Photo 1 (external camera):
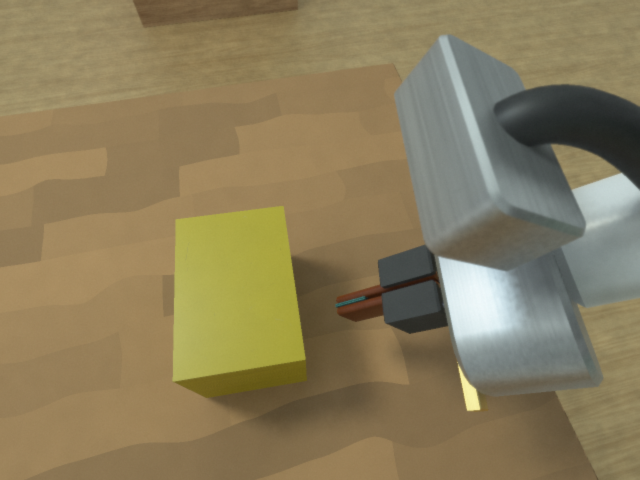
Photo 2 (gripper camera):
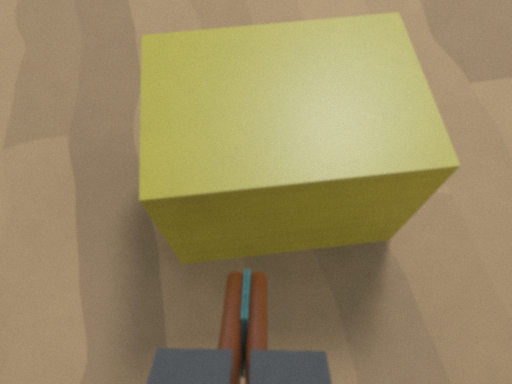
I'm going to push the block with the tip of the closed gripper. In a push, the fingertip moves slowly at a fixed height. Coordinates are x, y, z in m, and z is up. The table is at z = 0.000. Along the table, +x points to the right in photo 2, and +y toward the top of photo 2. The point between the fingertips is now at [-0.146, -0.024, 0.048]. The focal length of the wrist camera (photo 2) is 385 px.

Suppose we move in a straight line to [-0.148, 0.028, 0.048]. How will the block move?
It slides, and turns clockwise by about 20° (seen from above).

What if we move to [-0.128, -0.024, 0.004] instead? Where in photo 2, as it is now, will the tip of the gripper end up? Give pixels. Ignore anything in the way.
[296, 319]
